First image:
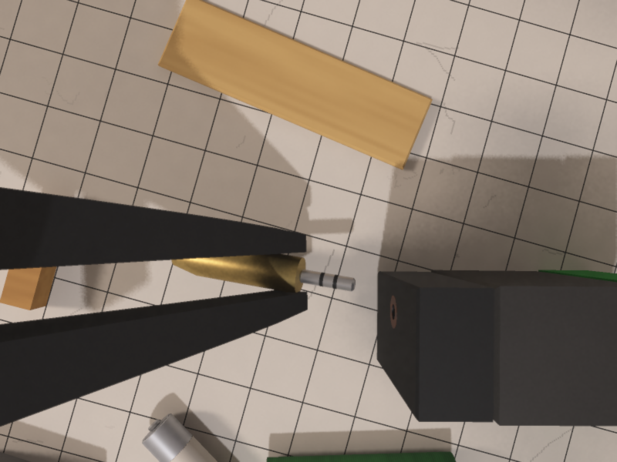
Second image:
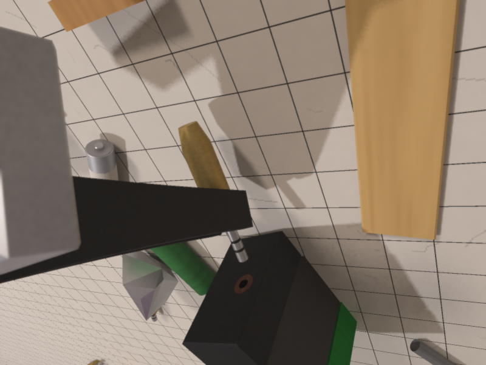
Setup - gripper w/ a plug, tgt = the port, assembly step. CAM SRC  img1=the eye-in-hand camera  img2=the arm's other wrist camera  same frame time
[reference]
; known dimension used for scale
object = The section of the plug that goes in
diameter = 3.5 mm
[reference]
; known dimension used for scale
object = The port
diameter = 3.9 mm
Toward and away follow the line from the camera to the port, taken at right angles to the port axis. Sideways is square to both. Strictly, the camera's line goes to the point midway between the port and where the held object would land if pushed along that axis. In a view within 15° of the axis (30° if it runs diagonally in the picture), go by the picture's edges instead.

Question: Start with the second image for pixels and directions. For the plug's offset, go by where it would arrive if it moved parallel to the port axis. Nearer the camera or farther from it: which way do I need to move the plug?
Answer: Farther from it.
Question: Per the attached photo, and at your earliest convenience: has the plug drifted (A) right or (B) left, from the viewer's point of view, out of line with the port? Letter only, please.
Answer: A
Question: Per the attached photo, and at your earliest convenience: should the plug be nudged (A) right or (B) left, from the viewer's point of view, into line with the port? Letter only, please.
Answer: B
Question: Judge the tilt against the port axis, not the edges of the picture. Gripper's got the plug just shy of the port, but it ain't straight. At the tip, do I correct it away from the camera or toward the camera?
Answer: Away
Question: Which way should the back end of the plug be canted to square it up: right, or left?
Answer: It should be canted left.
